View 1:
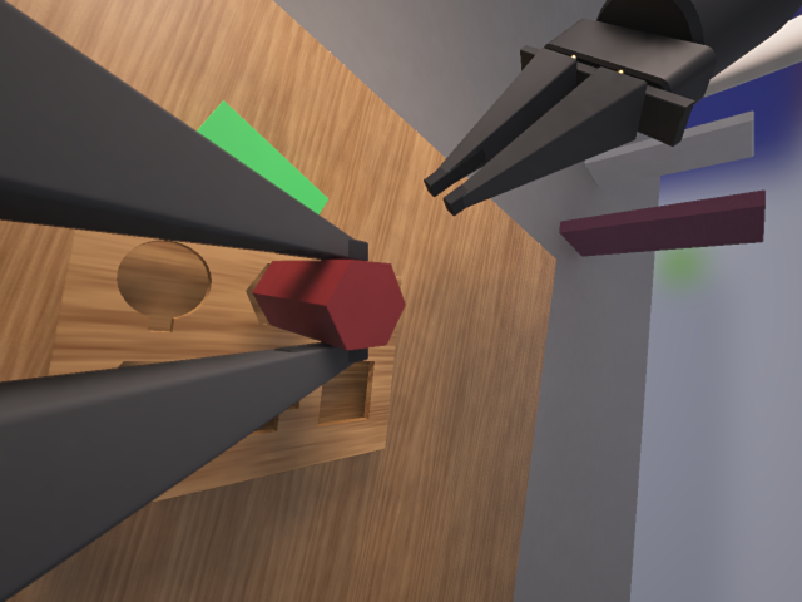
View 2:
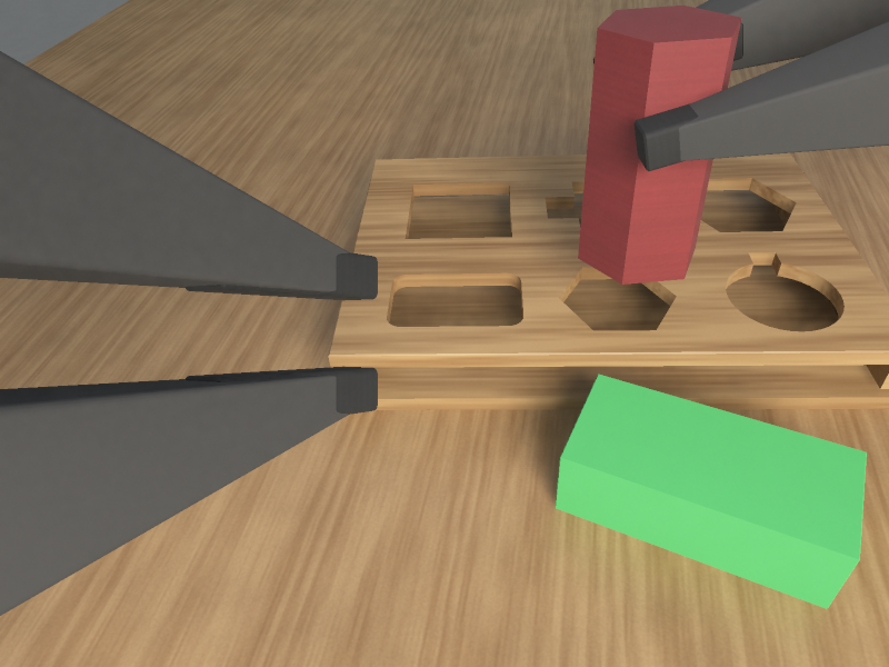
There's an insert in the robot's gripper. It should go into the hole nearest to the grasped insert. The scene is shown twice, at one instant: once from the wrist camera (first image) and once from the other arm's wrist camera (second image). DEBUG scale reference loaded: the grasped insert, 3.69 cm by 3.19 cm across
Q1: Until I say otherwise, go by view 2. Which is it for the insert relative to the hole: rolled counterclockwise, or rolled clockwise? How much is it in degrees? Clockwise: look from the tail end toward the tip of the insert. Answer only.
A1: 7.3° counterclockwise
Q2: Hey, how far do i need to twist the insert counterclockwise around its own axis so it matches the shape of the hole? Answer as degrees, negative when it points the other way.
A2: -7.3
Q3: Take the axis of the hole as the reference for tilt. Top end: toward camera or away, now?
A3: away
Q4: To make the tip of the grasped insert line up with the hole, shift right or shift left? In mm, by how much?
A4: 3.9 mm left
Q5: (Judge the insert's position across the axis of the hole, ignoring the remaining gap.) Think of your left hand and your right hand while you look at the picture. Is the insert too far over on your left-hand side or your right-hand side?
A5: It's too far over on the right-hand side.
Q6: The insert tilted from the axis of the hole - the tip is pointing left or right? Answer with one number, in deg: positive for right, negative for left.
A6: 1.0
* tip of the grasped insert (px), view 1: (289, 293)
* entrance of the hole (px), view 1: (280, 295)
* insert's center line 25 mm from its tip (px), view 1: (313, 296)
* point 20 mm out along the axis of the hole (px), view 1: (297, 295)
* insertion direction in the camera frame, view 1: [-0.69, -0.01, 0.72]
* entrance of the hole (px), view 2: (617, 297)
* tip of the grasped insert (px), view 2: (636, 253)
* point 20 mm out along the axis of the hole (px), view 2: (624, 246)
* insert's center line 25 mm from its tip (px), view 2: (647, 178)
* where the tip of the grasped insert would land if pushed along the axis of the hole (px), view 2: (629, 298)
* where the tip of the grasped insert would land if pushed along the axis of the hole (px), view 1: (274, 293)
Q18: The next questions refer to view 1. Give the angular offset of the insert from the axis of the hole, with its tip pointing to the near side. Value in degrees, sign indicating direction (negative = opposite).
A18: -0.6
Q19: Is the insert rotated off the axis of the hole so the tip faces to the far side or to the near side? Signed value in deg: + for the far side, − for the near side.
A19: 0.6
